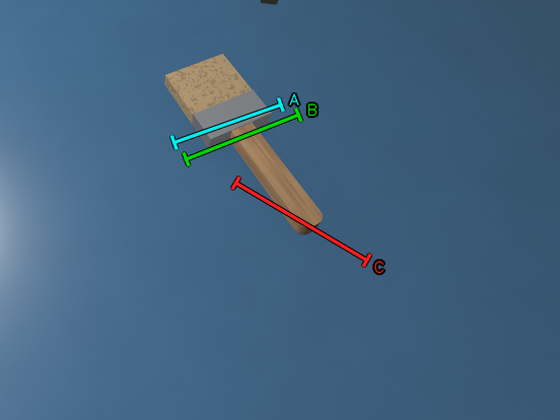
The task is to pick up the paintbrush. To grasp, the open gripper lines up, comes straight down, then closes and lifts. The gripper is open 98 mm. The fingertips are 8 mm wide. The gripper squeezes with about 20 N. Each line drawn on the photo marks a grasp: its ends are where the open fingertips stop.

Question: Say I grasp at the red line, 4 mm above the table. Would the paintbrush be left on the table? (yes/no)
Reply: yes
